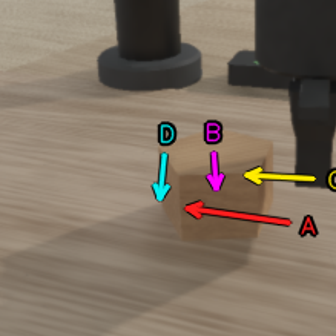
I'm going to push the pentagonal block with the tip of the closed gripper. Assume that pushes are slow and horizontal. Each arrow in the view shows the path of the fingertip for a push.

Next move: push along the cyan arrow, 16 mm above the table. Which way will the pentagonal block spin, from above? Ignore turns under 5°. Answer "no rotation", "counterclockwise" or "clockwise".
counterclockwise
